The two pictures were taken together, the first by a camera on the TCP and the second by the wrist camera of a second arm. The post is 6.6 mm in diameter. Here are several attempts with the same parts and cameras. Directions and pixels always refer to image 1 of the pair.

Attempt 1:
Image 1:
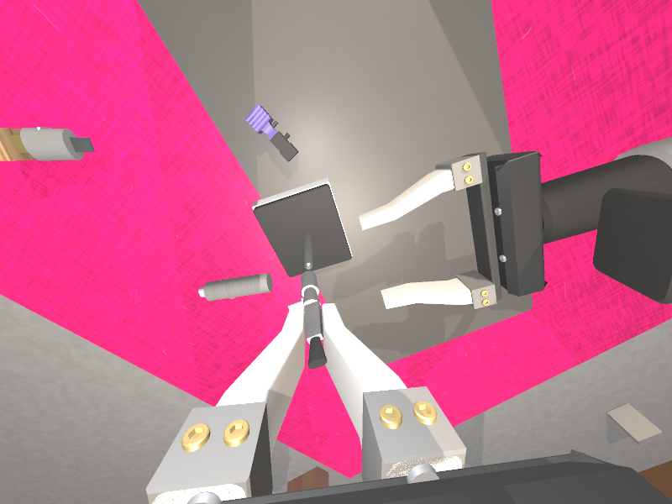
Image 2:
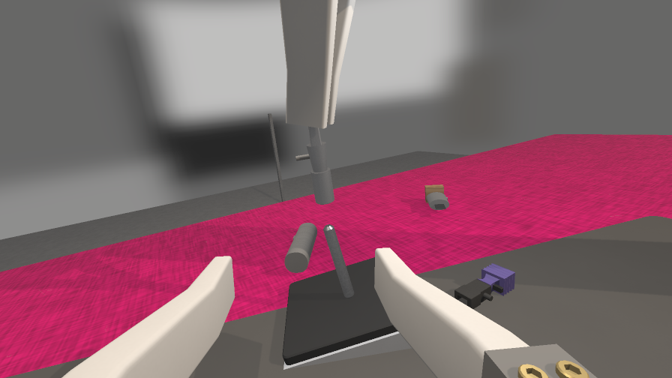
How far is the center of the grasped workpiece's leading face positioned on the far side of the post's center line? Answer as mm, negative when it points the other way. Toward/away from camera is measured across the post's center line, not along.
-3.1
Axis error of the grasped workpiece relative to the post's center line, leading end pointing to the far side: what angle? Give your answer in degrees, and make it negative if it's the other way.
9

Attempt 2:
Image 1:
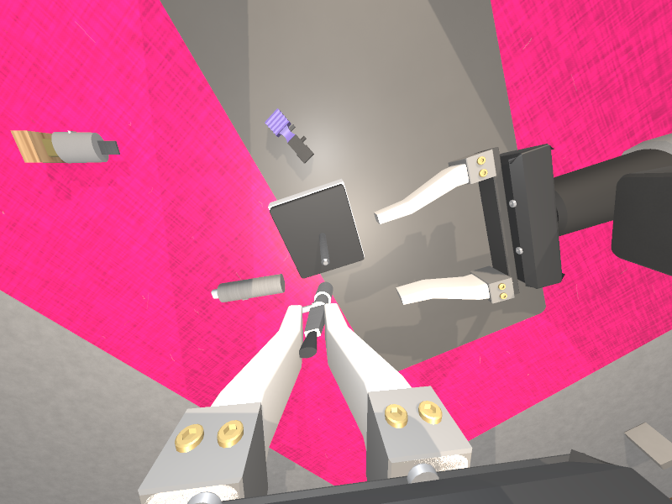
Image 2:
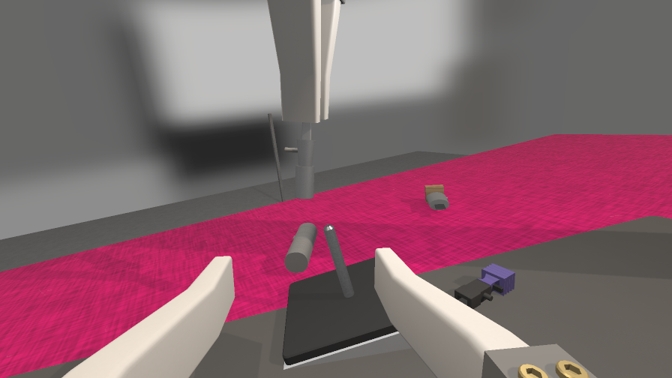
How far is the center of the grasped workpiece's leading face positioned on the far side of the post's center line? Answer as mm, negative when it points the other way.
9.2
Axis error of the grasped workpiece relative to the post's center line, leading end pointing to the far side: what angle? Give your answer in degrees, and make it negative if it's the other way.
18

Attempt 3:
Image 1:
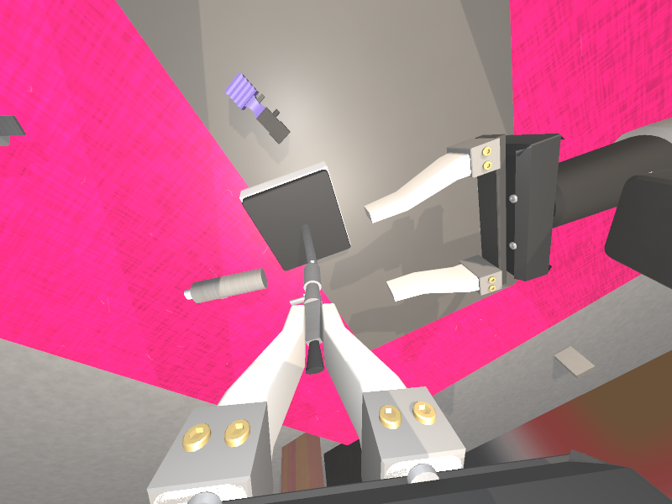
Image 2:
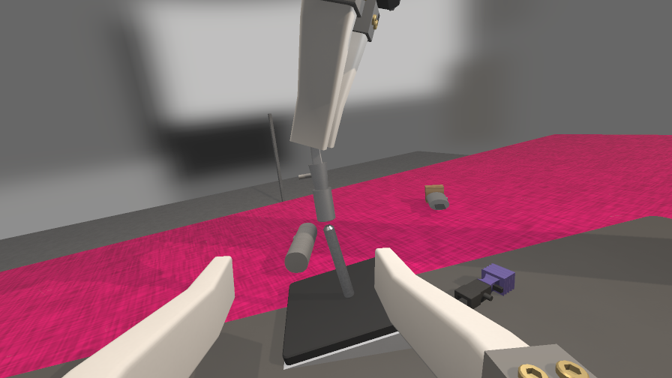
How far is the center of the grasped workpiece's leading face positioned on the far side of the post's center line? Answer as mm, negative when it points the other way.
-0.2
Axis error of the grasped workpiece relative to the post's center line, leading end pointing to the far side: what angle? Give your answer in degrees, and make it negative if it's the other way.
7

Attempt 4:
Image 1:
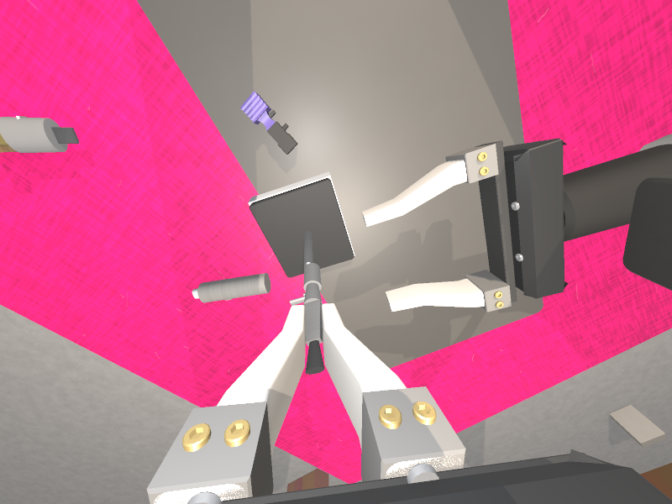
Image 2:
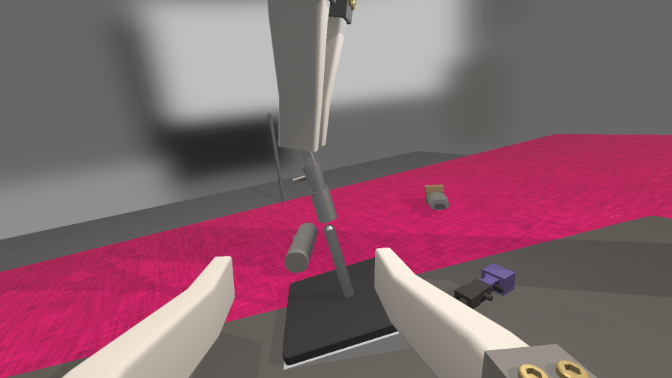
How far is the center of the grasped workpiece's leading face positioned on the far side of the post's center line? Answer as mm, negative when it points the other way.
-2.3
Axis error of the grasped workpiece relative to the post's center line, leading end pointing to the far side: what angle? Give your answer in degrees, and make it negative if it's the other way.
0
